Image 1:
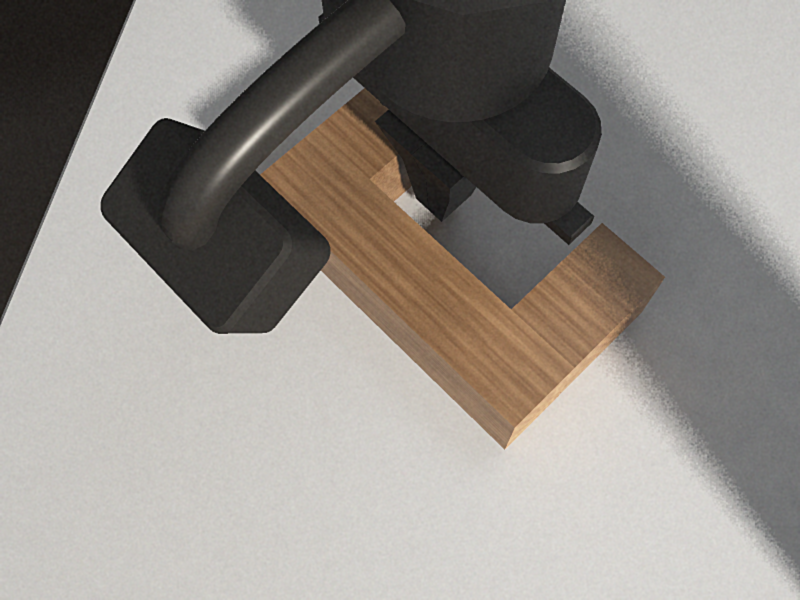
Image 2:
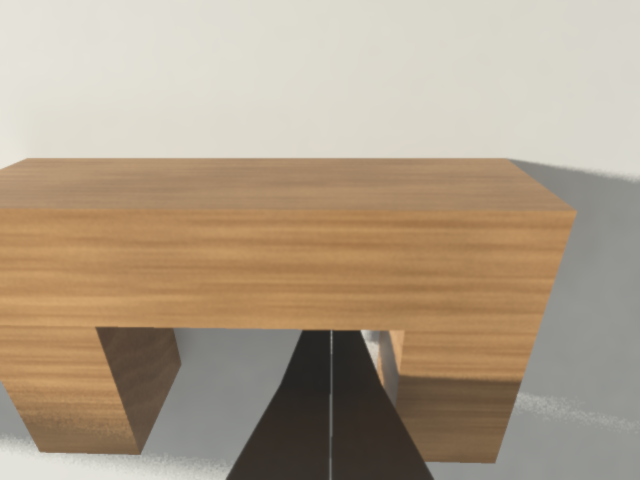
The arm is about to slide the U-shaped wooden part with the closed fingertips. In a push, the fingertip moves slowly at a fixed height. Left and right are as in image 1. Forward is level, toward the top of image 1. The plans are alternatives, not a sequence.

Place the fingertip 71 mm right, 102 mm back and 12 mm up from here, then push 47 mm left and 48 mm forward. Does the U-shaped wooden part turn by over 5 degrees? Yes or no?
No

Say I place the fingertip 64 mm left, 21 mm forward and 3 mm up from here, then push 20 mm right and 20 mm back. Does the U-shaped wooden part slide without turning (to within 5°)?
Yes

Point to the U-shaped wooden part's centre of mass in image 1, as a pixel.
[439, 259]

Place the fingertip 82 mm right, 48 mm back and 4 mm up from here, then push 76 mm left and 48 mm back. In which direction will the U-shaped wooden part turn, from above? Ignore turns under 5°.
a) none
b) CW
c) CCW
b

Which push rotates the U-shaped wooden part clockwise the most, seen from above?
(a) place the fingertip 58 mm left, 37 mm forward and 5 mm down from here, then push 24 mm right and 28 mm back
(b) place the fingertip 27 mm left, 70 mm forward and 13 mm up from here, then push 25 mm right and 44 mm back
(b)

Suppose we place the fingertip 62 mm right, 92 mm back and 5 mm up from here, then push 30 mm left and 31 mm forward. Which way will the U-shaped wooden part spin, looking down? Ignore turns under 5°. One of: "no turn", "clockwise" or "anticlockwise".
no turn
